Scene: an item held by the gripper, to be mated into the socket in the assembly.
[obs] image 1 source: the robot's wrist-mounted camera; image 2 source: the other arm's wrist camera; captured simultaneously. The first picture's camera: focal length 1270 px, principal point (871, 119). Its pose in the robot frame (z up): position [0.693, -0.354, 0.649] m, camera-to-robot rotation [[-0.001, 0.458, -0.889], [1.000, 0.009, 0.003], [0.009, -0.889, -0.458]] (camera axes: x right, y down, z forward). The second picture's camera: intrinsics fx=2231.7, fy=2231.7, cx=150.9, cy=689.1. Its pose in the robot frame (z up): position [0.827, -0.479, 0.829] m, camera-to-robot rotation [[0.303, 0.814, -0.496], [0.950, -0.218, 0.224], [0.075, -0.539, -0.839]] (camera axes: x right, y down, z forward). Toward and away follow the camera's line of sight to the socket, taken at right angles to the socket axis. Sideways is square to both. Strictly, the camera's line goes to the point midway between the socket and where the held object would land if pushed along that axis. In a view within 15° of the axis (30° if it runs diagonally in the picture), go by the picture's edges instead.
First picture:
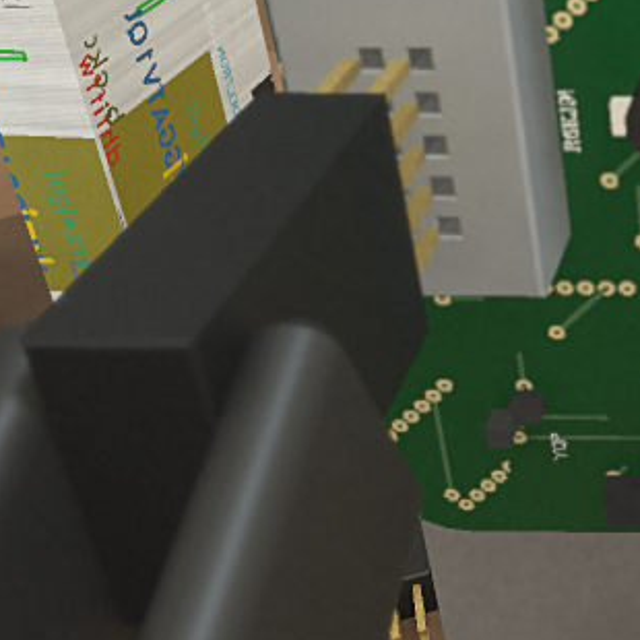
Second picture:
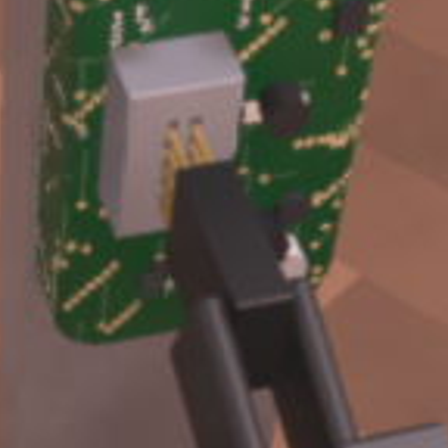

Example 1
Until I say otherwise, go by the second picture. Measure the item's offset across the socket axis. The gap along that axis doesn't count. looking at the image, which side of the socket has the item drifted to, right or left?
left
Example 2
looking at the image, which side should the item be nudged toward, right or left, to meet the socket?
right
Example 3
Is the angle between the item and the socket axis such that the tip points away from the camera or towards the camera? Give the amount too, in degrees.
0 degrees
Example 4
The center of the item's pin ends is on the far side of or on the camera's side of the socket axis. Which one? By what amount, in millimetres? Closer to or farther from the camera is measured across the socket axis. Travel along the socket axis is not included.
0 mm
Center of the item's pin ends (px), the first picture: (394, 152)
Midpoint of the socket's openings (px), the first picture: (410, 146)
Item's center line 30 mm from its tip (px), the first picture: (199, 431)
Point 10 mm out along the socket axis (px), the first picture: (362, 218)
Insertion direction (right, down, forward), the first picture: [0.00, -0.46, 0.89]
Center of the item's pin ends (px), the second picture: (177, 167)
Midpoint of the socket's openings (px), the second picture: (179, 161)
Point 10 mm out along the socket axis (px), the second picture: (201, 211)
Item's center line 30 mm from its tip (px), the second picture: (246, 322)
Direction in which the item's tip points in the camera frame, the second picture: [-0.30, -0.81, 0.50]
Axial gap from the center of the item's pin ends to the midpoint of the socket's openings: 1 mm
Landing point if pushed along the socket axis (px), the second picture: (174, 160)
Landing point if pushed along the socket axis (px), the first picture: (399, 143)
